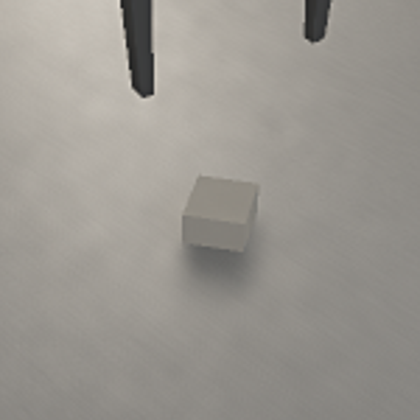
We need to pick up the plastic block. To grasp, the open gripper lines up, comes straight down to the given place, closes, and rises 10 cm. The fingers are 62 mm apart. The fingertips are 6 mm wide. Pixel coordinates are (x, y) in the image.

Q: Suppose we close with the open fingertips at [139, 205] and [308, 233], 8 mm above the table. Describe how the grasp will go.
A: It's held firmly, and lifts cleanly.
